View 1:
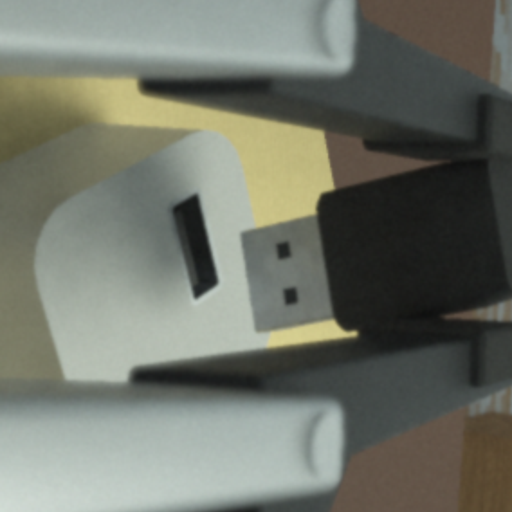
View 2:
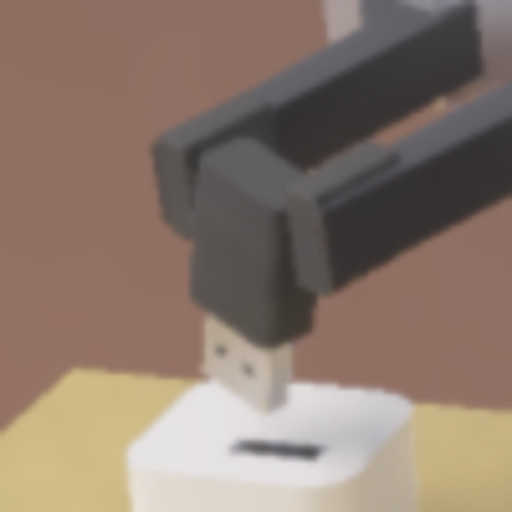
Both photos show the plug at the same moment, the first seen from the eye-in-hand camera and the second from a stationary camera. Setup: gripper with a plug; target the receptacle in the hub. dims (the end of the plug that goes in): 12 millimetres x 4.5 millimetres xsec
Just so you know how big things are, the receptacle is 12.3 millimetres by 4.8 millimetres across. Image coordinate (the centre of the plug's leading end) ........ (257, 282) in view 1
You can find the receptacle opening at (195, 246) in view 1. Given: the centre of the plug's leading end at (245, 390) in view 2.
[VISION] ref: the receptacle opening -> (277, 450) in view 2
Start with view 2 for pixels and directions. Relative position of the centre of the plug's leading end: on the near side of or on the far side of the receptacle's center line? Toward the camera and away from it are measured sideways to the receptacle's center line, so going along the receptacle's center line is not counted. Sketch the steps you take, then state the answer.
View 2: leading end at (245, 390), receptacle at (277, 450)
View 1: leading end at (257, 282), receptacle at (195, 246)
Let g be the gap along the axis, d the offset away from view 2's camera, and s the offset to the right in view 2
s ≈ -3.6 mm
In view 2 it looks 8.0 mm out along the axis: 0.93 g + 0.38 d = 8.0
In view 1 it looks 3.3 mm across the axis (down is positive): 0.8 d - 0.61 s = 3.3
Solving: g = 8.0 mm, d = 1.4 mm
Final answer: far side

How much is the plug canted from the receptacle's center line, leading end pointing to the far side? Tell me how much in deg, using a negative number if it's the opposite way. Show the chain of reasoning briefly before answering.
If it were straight, the plug would be seen about 69° from end-on
It's seen about 53° from end-on
Its back end leans 69 - 53 = 16° to the near side, so its leading end points to the far side
Final answer: 16

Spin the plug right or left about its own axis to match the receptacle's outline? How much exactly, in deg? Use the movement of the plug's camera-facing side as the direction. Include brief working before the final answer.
Across its leading end, its midline runs from (214, 367) to (276, 412)
Matched to the receptacle, that would run from (202, 376) to (287, 403)
So it's rolled about 26° left
Final answer: 26° right

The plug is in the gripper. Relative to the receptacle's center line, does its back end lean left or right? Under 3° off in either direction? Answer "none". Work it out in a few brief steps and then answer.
Leading end at (245, 390)
30 mm back along its center line: (259, 196)
If it were straight, that would be at (225, 166)
The difference has a component of 31.3 px right
At about 7.92 px/mm, that's 31.3 / 7.92 = 4.0 mm
Its back end leans asin(4.0 / 30) = 8° that way, so its leading end points left
Final answer: right
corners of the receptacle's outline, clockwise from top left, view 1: (170, 207), (197, 191), (219, 283), (194, 301)
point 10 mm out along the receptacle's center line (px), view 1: (262, 254)
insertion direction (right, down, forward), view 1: [-0.89, -0.09, 0.45]
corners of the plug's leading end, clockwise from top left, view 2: (201, 373), (226, 361), (289, 406), (264, 419)
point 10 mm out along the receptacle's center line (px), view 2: (272, 378)
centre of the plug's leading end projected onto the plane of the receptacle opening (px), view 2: (250, 447)
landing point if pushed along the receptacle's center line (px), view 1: (203, 275)

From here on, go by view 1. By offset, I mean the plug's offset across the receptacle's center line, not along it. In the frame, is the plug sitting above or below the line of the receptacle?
Below
